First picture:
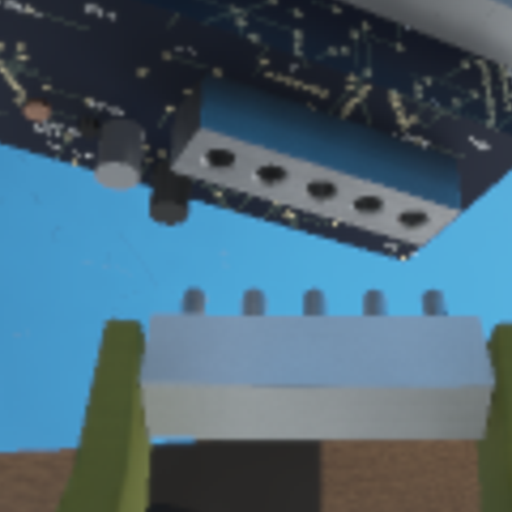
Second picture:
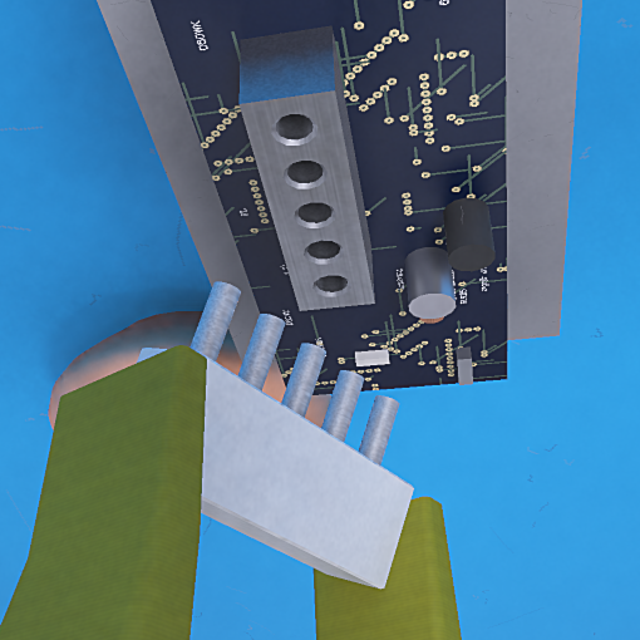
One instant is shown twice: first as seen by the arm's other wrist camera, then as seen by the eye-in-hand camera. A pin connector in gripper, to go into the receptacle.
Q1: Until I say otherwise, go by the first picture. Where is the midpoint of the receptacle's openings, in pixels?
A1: (320, 191)
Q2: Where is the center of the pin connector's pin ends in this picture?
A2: (313, 298)
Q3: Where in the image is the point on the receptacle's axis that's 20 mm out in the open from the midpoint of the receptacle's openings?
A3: (322, 313)
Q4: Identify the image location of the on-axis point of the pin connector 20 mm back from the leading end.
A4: (316, 399)
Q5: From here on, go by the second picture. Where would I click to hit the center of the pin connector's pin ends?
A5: (313, 348)
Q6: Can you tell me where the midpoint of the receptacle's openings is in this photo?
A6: (315, 215)
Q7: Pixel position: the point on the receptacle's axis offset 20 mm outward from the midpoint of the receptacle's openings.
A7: (319, 351)
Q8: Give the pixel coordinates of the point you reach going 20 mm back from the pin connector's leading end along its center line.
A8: (259, 509)
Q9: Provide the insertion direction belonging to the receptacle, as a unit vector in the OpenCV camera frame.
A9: [0.03, -0.83, 0.55]
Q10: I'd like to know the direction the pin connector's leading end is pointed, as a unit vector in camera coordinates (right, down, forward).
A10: [0.34, -0.90, 0.28]
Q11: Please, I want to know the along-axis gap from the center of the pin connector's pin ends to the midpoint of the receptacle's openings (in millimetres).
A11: 18.5 mm
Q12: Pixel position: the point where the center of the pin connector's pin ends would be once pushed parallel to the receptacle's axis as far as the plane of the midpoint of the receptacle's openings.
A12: (310, 224)
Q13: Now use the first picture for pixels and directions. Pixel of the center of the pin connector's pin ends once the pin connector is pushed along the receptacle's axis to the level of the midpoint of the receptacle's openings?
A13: (312, 185)
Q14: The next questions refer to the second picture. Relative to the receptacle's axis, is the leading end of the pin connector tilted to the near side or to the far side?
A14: near side
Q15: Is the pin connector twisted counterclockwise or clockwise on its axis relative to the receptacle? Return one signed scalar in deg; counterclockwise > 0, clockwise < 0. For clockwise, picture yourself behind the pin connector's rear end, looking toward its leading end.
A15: 27
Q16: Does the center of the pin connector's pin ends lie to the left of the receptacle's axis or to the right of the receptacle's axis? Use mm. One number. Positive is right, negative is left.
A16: -0.6
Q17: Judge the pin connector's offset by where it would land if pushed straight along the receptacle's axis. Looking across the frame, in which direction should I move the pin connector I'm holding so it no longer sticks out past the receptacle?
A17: To the right.
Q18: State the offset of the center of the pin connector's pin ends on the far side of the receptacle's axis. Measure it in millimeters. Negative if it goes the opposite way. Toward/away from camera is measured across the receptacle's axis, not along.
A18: 1.8
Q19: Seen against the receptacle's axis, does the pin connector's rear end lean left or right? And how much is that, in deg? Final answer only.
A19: left, 19°
